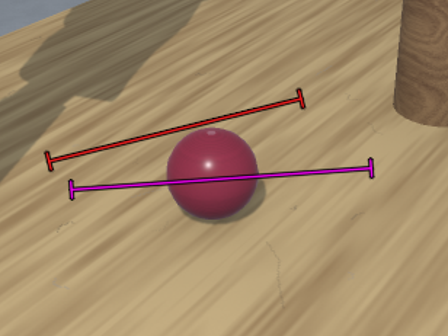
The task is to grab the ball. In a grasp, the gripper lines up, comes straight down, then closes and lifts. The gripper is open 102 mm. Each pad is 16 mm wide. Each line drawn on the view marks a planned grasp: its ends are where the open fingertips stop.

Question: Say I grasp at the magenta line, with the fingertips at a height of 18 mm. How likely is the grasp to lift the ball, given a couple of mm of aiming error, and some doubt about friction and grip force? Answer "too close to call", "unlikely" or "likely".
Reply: likely
